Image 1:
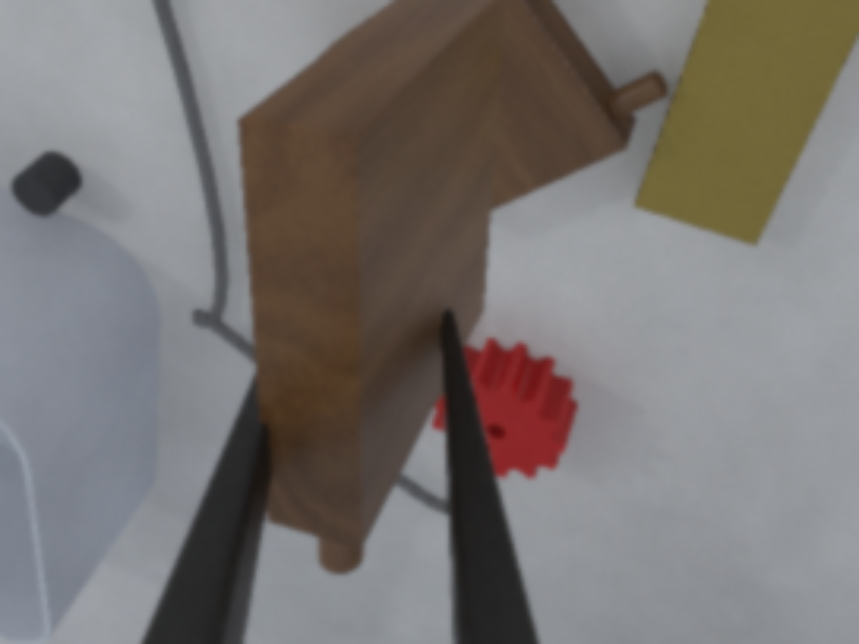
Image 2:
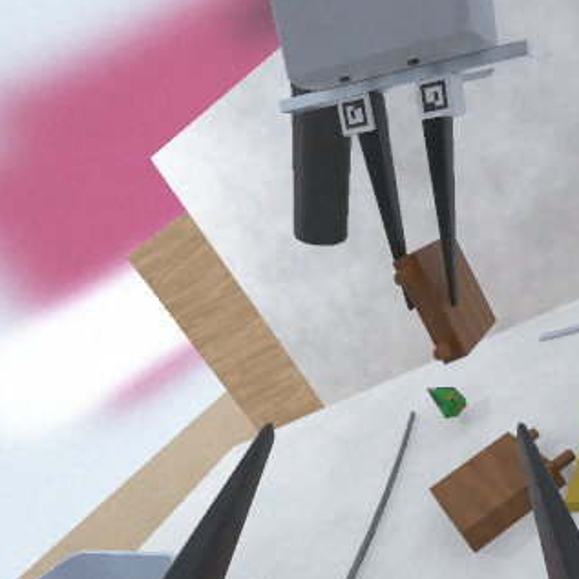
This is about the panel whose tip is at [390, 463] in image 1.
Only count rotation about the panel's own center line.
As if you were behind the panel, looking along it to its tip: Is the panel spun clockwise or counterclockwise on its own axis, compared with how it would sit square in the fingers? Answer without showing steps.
clockwise
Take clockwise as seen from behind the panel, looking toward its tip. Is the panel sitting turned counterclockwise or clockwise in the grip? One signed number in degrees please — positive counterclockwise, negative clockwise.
-19.8
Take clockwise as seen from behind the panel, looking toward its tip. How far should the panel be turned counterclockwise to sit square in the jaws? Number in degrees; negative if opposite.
19.8
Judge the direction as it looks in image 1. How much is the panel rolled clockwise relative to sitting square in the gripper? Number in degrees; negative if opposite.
19.8
